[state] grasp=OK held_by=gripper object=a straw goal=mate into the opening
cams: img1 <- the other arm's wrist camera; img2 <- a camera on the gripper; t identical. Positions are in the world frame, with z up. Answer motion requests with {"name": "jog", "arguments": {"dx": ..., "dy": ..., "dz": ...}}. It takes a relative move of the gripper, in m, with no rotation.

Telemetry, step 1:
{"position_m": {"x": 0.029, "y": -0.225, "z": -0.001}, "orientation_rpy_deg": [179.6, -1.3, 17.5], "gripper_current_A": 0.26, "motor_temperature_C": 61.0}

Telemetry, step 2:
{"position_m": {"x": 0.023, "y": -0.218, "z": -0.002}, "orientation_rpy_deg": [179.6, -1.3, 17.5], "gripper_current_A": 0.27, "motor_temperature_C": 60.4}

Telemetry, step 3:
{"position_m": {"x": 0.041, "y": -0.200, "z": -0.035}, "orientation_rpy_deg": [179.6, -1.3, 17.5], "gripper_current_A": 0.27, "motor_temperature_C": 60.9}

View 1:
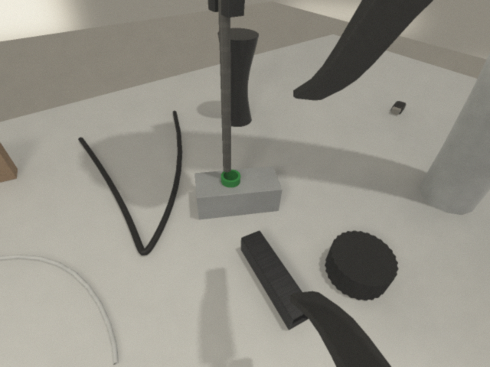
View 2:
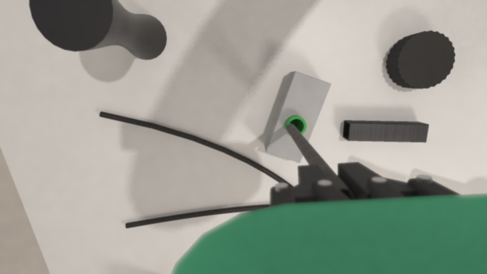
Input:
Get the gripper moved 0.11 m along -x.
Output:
{"name": "jog", "arguments": {"dx": -0.110, "dy": 0.000, "dz": 0.000}}

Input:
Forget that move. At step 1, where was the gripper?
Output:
{"x": 0.029, "y": -0.225, "z": -0.001}

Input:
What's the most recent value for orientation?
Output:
[179.6, -1.3, 17.5]

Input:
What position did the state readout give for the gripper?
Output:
{"x": 0.041, "y": -0.200, "z": -0.035}
